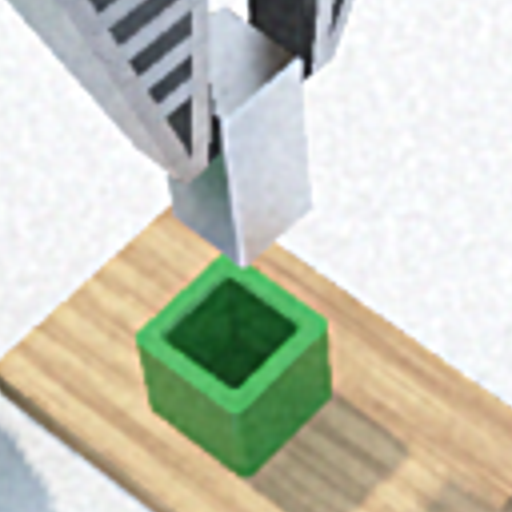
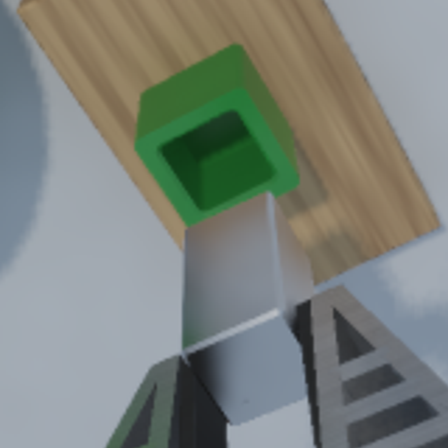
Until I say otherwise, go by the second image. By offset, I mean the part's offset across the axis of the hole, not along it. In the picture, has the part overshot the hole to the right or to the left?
It has overshot to the right.
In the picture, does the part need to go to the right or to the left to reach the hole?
It needs to go to the left.
